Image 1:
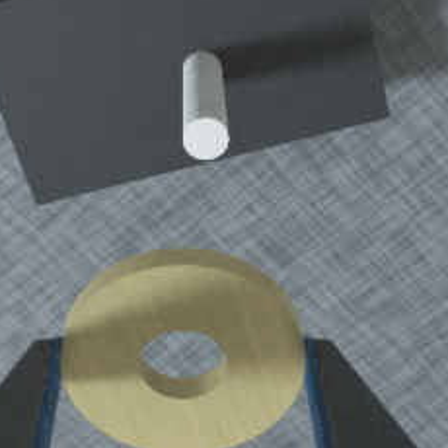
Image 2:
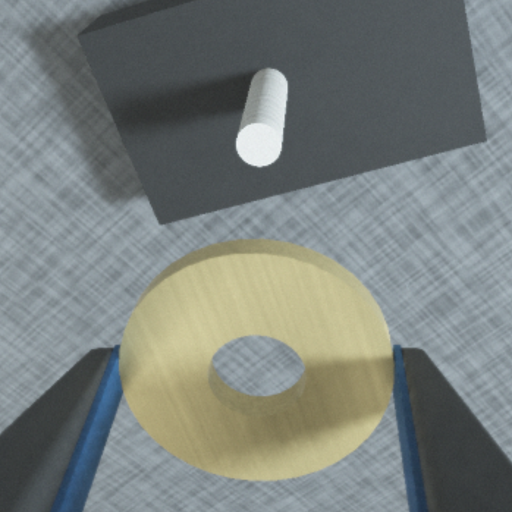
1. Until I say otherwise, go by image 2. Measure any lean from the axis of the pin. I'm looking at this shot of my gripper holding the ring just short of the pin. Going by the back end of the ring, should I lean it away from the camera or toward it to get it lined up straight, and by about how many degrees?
Away from the camera, 3.4°

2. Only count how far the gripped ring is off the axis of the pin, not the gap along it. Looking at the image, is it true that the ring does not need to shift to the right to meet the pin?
Yes

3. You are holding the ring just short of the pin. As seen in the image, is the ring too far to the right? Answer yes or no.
Yes
